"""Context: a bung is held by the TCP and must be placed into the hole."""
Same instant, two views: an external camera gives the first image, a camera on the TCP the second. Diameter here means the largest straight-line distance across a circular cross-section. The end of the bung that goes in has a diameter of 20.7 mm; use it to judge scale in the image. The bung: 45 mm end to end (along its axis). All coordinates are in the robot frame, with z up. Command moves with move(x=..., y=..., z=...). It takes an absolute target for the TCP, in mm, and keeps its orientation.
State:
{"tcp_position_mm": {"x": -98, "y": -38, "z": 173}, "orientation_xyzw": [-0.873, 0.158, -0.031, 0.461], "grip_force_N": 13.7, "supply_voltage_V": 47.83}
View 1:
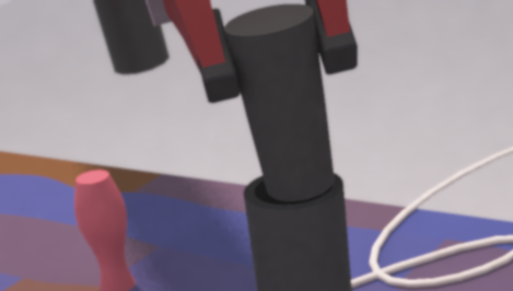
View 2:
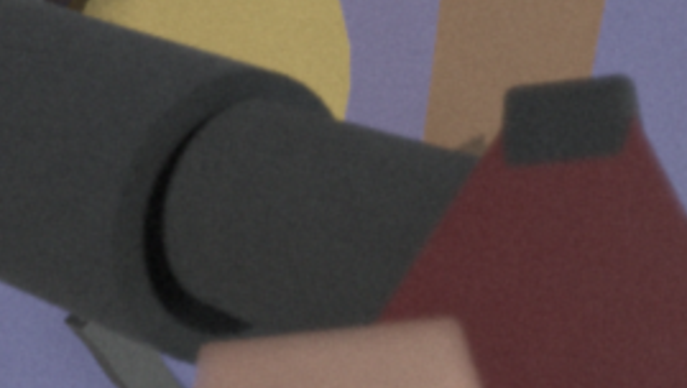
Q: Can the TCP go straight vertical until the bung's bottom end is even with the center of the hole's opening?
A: move(x=-98, y=-38, z=172)
